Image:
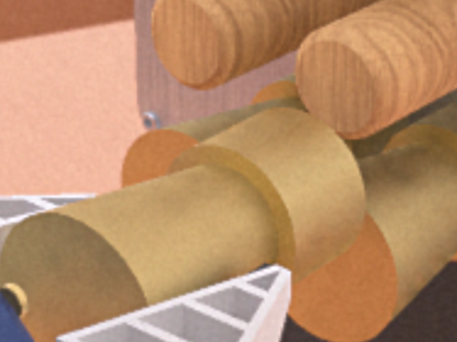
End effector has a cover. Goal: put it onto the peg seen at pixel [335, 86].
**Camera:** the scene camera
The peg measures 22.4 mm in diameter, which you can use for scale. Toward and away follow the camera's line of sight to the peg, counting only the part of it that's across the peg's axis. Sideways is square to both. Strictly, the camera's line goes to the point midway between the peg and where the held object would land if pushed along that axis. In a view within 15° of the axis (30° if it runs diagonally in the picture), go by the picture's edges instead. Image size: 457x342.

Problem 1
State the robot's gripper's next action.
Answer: Swing the cover's back end 2 deg further from the camera, pivoting on its leading end. Shift the cover 13.1 mm toward the top of the picture and 10.0 mm nearer to the camera. Then slide it straight on.
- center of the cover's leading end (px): [298, 184]
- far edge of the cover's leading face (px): [246, 210]
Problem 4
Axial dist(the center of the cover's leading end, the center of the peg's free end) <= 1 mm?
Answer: no
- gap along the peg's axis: 10.9 mm
